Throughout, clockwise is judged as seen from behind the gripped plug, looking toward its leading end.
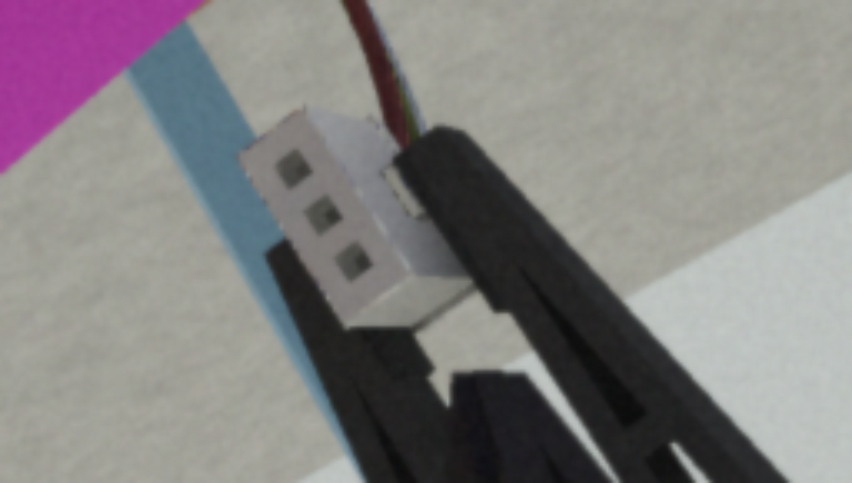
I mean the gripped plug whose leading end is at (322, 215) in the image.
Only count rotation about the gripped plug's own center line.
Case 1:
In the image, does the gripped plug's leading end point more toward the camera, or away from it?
Toward
